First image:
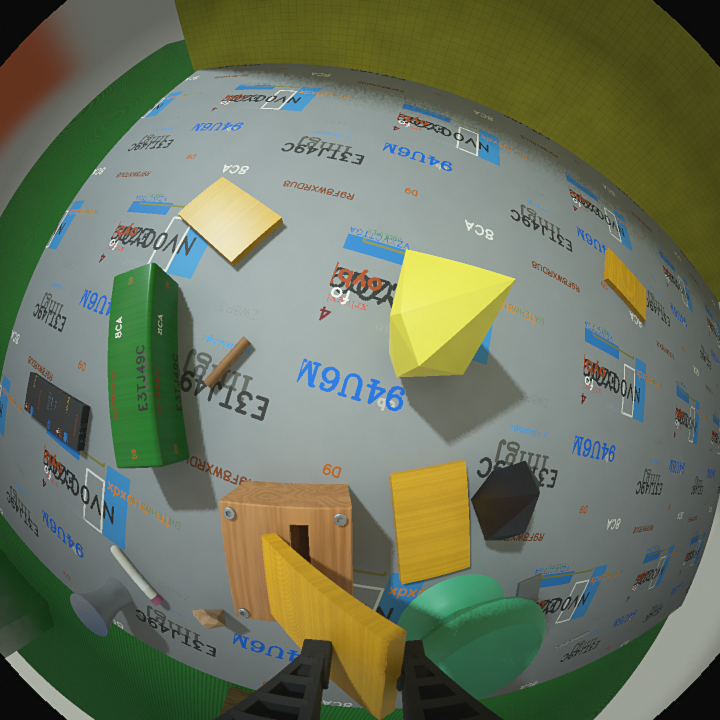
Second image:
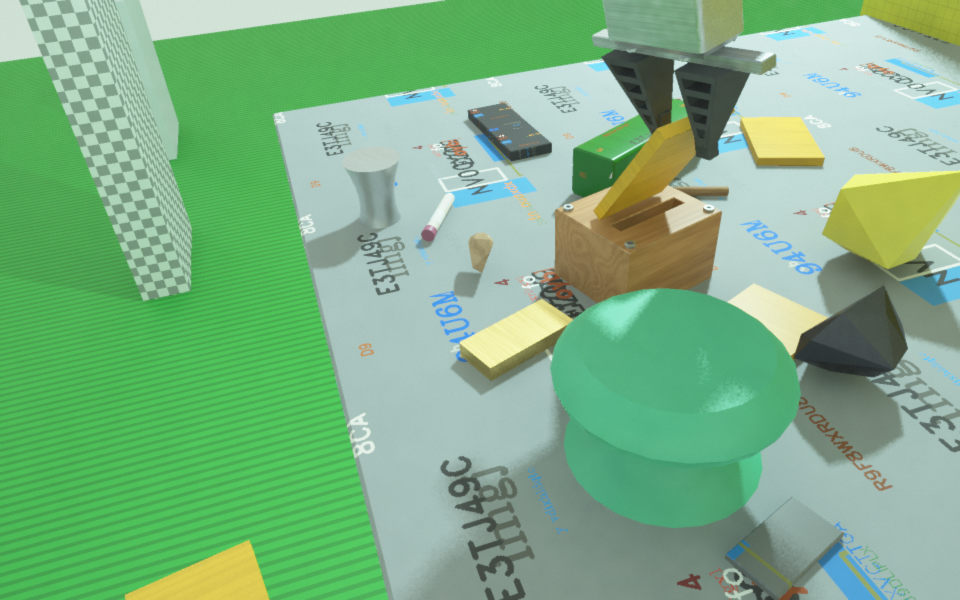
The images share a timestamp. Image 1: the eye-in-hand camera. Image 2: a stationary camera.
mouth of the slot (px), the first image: [301, 570]
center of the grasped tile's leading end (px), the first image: [272, 576]
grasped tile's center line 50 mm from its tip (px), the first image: [331, 636]
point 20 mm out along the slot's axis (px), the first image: [297, 592]
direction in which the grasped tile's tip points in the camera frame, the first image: [-0.64, 0.11, 0.76]
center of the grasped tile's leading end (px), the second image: [627, 201]
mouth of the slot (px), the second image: [648, 213]
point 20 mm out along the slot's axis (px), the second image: [651, 182]
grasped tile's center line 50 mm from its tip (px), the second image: [668, 153]
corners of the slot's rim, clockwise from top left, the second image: [610, 224], [673, 197], [684, 202], [620, 230]
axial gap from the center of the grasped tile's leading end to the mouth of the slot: 2.9 mm
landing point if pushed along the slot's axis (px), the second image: [627, 205]
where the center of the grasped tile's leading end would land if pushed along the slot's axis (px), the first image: [273, 573]

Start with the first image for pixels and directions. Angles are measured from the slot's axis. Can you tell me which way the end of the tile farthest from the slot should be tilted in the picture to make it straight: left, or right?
Left

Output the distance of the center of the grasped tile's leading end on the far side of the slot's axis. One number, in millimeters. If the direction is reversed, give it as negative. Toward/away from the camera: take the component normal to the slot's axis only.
6.6

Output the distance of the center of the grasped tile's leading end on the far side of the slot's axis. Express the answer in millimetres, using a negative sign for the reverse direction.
6.6
